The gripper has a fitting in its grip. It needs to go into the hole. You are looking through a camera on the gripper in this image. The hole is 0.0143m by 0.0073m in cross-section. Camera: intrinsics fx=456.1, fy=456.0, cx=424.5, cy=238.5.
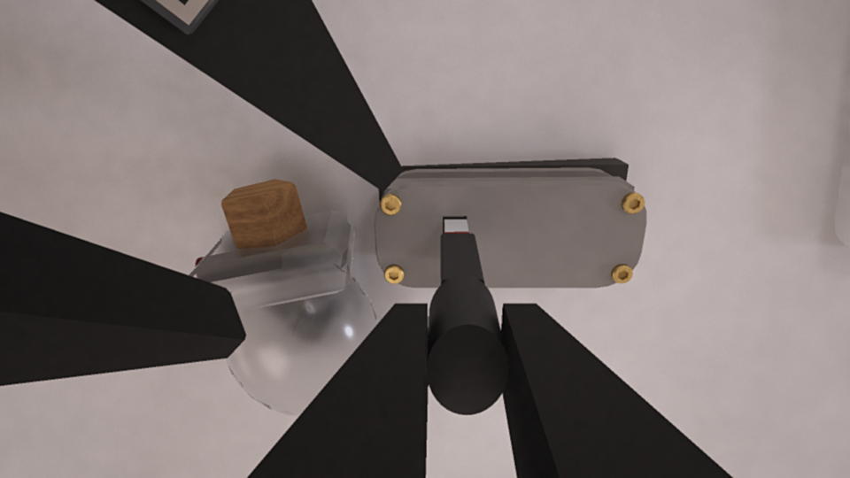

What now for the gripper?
It's lined up and straight, so guide it straight in.
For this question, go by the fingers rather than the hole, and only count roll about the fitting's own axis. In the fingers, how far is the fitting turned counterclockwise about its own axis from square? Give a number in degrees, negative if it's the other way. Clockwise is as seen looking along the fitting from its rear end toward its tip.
0
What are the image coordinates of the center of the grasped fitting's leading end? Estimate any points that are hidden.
(455, 239)
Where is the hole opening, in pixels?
(454, 238)
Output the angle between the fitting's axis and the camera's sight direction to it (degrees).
22°
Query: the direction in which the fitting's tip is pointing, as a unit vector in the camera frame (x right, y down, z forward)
[0.03, -0.36, 0.93]
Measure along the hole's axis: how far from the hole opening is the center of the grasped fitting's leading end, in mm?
1 mm
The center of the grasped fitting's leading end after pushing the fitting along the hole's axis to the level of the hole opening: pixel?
(455, 238)
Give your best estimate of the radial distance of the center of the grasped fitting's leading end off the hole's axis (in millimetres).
0 mm
